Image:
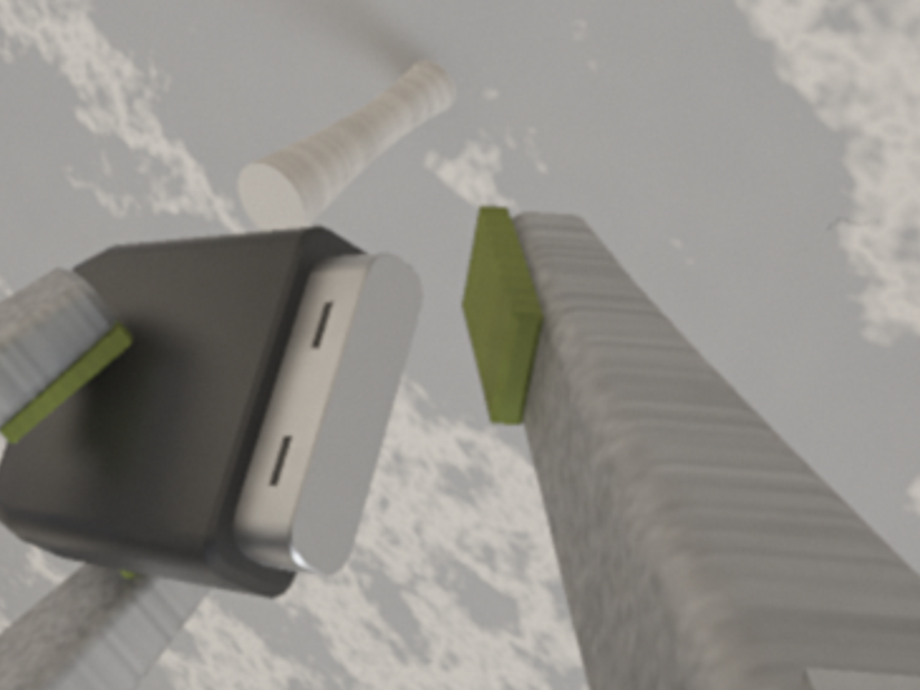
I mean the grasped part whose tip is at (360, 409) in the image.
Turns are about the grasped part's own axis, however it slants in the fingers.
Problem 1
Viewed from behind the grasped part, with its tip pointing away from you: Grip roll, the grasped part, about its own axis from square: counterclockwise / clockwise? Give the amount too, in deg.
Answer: 22 deg clockwise
